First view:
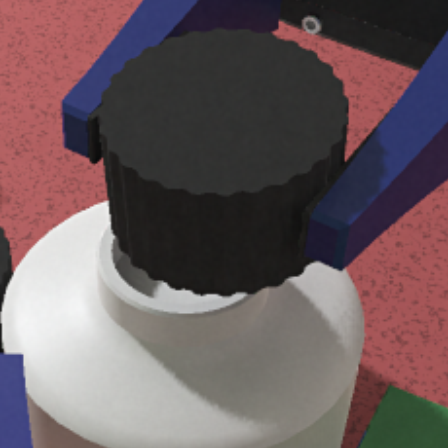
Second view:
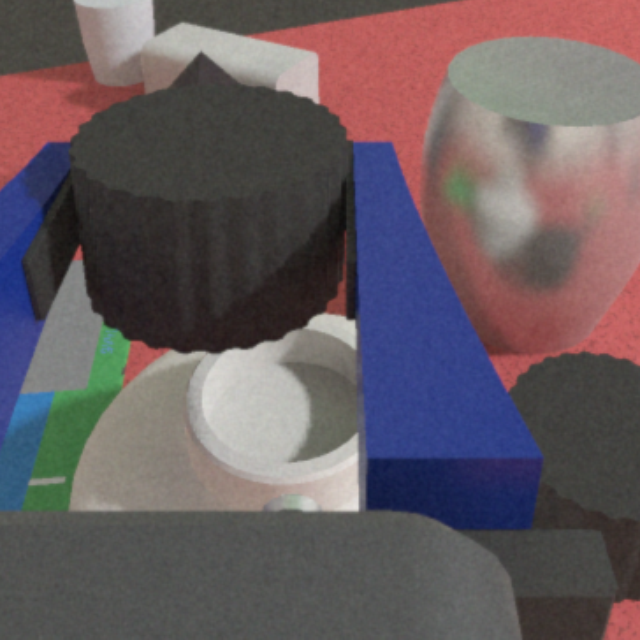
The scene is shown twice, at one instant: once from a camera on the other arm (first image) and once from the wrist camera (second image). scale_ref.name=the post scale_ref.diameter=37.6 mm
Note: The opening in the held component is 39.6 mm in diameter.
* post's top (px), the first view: (183, 250)
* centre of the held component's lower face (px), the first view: (222, 209)
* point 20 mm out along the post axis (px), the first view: (186, 179)
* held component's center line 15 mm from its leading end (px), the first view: (222, 152)
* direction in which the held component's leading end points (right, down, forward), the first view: [0.10, 0.63, 0.77]
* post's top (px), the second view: (288, 389)
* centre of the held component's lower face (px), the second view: (217, 269)
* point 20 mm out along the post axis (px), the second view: (285, 303)
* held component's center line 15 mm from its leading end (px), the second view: (214, 192)
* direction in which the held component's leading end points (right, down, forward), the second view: [-0.02, 0.92, 0.40]
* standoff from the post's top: 2.25 cm
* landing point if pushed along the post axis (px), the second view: (226, 364)
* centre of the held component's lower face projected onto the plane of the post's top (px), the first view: (216, 289)
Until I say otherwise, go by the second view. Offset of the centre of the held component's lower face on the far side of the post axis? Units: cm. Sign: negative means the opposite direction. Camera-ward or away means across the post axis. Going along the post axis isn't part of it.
0.74
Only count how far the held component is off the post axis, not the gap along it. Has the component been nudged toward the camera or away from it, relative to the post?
Away from it
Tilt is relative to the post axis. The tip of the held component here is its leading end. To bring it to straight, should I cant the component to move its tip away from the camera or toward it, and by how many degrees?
Tip away from the camera, 5°
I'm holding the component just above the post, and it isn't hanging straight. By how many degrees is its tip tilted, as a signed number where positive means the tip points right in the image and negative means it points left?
-2°
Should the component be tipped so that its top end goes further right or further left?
left
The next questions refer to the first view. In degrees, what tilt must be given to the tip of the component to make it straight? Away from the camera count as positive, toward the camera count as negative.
-4°
